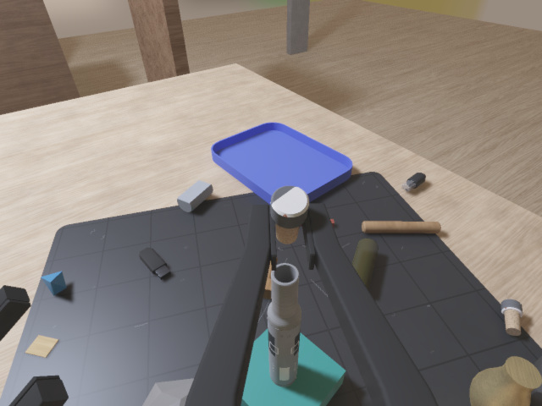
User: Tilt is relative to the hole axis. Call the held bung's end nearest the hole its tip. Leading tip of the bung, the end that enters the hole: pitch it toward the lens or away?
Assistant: Toward the lens
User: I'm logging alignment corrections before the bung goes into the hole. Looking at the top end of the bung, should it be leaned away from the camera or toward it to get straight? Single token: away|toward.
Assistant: away
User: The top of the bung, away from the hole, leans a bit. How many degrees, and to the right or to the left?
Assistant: 2° to the right
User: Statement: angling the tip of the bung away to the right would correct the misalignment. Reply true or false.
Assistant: true
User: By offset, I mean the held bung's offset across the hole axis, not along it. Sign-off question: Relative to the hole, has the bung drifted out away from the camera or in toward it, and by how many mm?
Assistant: Out away from the camera, 2.3 mm
